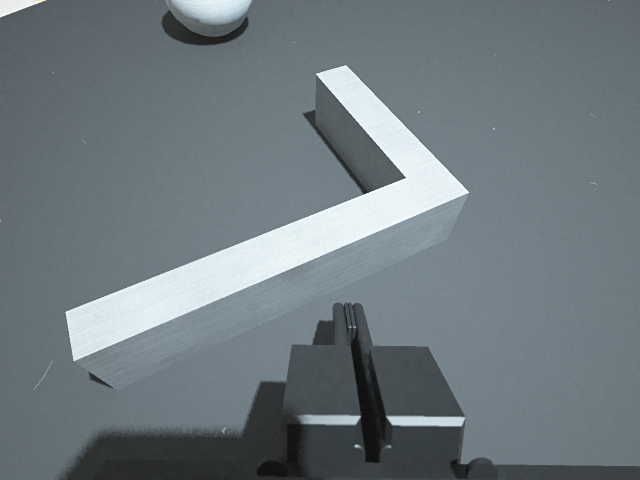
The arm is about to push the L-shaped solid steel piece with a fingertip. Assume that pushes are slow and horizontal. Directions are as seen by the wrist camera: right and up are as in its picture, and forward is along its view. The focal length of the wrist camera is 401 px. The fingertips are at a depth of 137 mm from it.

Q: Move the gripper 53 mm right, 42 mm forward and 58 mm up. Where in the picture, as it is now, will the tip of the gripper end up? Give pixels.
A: [459, 181]

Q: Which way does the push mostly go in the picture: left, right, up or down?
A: up

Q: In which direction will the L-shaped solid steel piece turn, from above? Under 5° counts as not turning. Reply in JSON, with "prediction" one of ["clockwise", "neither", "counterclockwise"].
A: {"prediction": "counterclockwise"}
